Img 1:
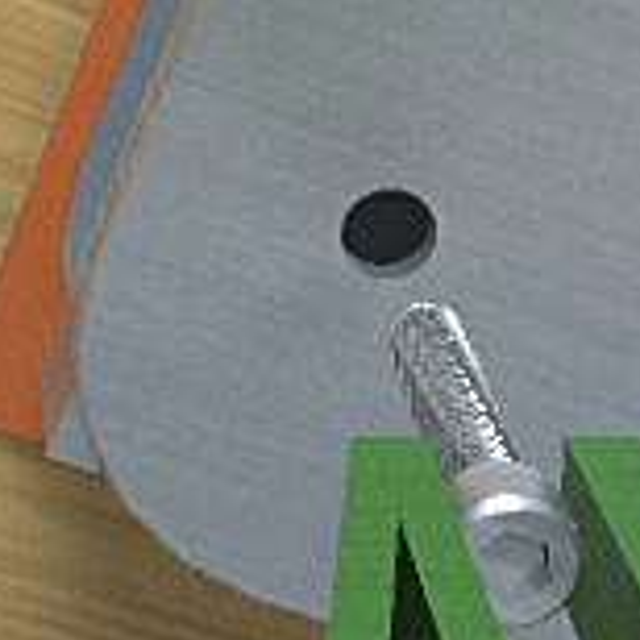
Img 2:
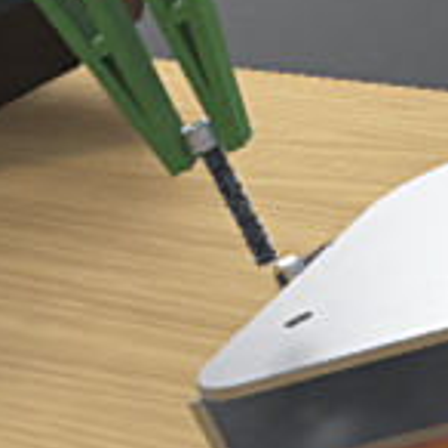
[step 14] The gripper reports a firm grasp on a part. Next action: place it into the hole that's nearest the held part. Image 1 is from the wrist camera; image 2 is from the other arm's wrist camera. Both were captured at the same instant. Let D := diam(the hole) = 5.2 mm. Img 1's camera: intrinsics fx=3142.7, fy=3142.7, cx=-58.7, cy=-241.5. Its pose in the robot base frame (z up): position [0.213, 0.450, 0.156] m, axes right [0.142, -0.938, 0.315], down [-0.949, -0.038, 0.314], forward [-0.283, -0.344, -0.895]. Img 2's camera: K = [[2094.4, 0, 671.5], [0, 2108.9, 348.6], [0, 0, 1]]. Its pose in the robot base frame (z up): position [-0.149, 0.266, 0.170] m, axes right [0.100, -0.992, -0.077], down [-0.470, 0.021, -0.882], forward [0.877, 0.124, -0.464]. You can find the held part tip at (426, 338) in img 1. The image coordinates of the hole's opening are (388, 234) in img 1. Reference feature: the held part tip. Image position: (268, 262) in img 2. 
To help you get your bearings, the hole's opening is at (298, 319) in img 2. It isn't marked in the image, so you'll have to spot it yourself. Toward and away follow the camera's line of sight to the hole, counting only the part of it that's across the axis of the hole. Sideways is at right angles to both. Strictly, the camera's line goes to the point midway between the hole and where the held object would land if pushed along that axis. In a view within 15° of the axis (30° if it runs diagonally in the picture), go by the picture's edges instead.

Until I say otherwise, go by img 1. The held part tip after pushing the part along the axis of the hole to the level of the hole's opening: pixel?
(395, 257)

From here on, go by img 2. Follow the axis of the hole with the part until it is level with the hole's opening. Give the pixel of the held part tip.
(299, 321)

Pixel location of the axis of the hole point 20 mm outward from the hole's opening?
(241, 210)

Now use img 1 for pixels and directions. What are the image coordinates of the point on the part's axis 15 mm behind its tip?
(476, 468)

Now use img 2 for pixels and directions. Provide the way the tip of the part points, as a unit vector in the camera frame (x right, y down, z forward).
[0.39, 0.86, 0.33]

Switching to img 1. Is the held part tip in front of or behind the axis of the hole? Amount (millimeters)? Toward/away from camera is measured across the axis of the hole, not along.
1.4 mm behind

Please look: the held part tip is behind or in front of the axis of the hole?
Behind

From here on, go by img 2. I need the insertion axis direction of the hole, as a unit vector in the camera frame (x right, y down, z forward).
[0.39, 0.86, 0.33]

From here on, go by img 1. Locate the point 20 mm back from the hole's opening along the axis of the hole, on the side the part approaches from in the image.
(447, 387)

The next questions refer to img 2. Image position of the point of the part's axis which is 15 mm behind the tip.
(225, 179)
